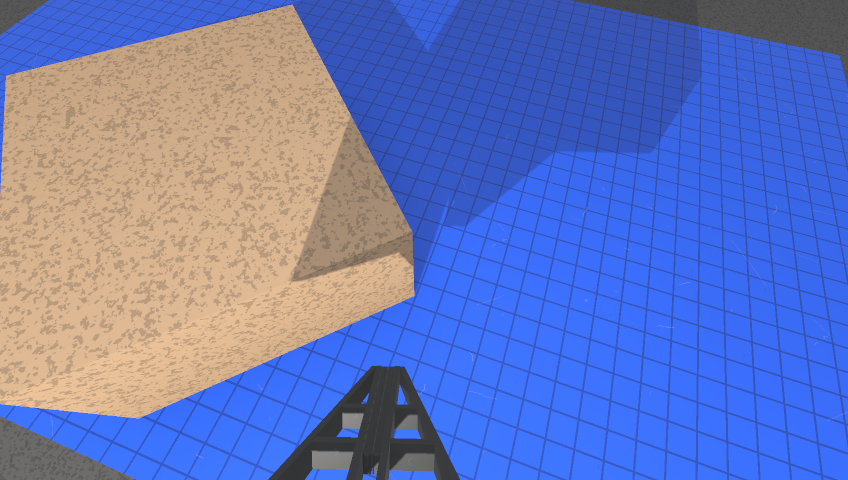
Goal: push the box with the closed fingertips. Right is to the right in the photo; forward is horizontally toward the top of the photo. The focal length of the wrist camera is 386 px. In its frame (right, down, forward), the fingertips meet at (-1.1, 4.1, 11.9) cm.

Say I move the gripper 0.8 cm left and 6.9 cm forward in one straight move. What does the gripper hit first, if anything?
The box

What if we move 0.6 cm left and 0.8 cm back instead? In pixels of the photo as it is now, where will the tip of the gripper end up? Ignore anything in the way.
(367, 403)

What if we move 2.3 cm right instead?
(464, 373)

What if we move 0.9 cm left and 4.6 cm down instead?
(373, 392)

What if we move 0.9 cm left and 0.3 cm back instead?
(358, 385)

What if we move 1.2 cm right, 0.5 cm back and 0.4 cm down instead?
(428, 393)

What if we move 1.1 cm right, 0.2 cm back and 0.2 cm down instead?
(423, 382)
